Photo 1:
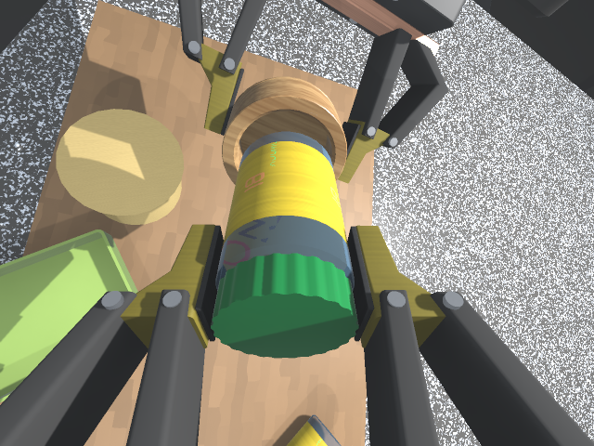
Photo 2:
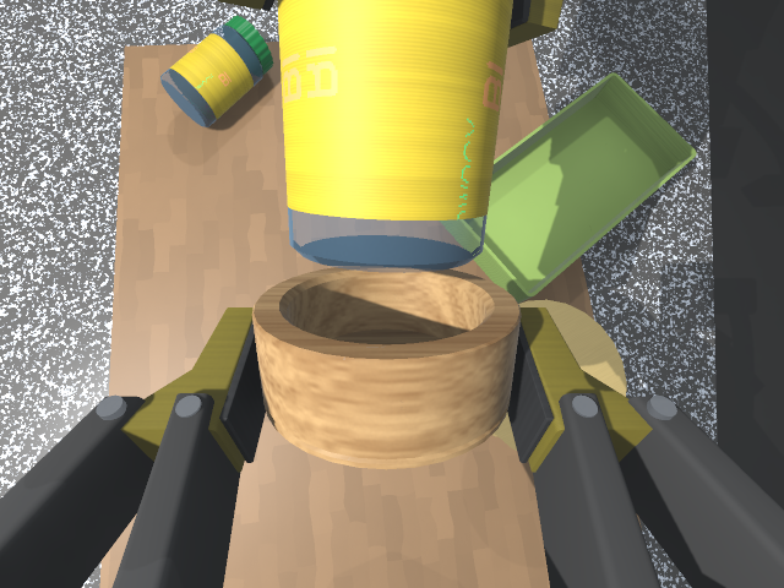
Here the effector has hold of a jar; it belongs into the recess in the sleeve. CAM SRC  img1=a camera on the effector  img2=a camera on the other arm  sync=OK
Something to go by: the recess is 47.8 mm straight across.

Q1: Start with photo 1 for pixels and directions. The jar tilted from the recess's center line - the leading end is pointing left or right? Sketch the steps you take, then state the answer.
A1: Leading end at (286, 172)
50 mm back along its center line: (285, 255)
If it were straight, that would be at (291, 255)
The difference has a component of 5.7 px left
At about 2.83 px/mm, that's 5.7 / 2.83 = 2.0 mm
Its rear end leans asin(2.0 / 50) = 2° that way, so its leading end points right
=> Right
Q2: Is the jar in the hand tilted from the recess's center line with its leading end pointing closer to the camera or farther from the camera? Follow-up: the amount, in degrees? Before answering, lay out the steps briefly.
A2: If it were straight, the jar would be seen about 35° from end-on
It's seen about 35° from end-on
Its rear end leans 35 - 35 = 0°
=> 0 degrees
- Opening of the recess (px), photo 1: (285, 159)
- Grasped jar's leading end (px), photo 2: (386, 250)
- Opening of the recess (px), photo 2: (386, 296)
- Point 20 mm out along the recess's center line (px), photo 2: (386, 213)
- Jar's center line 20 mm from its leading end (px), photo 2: (389, 159)
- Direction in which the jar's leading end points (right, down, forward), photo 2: [-0.04, 0.94, 0.33]
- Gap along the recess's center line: 11.6 mm
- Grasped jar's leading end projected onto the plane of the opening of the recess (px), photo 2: (386, 296)
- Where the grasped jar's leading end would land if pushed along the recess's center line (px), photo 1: (285, 159)
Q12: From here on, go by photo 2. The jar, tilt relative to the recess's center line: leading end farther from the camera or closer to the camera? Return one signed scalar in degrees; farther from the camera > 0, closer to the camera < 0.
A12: -1
